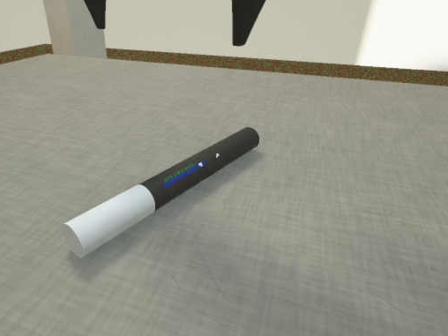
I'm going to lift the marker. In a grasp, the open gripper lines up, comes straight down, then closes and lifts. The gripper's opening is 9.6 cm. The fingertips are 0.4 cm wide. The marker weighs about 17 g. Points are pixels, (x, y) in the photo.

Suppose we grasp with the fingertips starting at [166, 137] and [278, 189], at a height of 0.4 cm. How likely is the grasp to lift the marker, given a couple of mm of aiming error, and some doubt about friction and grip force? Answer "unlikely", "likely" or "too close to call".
likely
